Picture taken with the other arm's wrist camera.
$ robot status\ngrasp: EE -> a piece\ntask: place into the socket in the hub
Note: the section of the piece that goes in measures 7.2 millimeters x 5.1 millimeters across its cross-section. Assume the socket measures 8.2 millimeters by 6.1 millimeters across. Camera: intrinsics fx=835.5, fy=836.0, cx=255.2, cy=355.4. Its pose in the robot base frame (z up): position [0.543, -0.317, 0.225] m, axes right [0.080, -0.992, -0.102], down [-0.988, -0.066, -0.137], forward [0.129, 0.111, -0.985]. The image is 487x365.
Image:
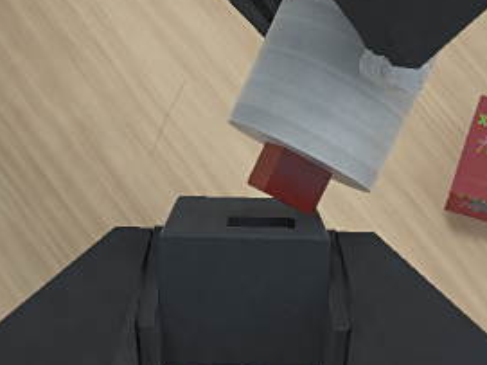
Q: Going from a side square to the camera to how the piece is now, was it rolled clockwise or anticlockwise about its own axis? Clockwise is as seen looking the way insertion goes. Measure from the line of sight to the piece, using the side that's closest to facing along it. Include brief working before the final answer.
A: Across its tip, its midline runs from (254, 187) to (302, 211)
Square to the camera, that would run from (251, 186) to (306, 213)
So it's rolled about 28° anticlockwise
So: Anticlockwise

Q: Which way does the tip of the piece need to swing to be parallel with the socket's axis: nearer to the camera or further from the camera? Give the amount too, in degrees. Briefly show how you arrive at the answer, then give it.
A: If it were straight, the piece would be seen about 80° from end-on
It's seen about 92° from end-on
Its rear end leans 92 - 80 = 12° further from the camera, so its tip points nearer to the camera
So: Further, 12 deg

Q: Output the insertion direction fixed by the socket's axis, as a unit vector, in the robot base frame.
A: [-0.88, 0.00, -0.47]

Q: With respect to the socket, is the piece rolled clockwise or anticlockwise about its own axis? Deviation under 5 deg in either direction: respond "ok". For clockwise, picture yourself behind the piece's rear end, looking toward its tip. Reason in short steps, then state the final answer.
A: Across its tip, its midline runs from (254, 187) to (302, 211)
Matched to the socket, that would run from (251, 186) to (306, 213)
So it's rolled about 24° anticlockwise
So: Anticlockwise

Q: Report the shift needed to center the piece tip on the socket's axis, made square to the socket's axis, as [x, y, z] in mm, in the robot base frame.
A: [0.0, 2.0, 0.0]

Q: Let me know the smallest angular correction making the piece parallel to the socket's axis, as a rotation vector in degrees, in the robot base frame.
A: [-11, -13, 20]

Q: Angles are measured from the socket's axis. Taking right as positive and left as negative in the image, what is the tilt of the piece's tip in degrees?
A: -24°

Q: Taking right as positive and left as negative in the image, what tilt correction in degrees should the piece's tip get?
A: 24°

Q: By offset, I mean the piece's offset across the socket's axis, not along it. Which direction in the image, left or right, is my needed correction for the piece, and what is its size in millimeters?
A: Left, 2.0 mm

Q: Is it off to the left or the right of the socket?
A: right

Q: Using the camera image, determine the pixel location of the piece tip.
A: (279, 199)

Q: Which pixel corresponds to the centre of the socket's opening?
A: (261, 222)

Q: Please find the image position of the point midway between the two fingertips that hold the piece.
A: (383, 31)

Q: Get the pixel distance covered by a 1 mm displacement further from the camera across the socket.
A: 1.6

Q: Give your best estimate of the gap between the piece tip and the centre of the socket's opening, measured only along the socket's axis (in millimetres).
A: 2.7 mm

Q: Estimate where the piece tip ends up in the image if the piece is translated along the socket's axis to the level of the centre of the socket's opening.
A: (278, 222)
